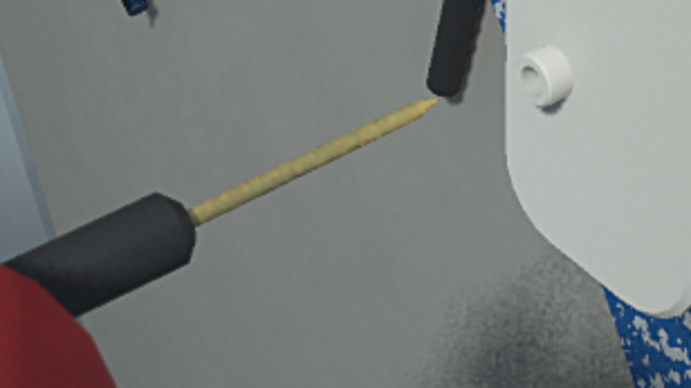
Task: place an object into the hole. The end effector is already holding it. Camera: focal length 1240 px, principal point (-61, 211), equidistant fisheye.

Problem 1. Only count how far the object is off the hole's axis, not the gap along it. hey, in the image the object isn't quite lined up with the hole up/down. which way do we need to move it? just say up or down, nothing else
down
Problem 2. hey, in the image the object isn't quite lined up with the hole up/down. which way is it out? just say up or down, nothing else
up
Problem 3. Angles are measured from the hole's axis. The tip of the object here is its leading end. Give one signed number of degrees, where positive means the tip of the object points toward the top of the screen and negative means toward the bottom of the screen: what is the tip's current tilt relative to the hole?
3
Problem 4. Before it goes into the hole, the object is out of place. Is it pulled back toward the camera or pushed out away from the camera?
Pushed out
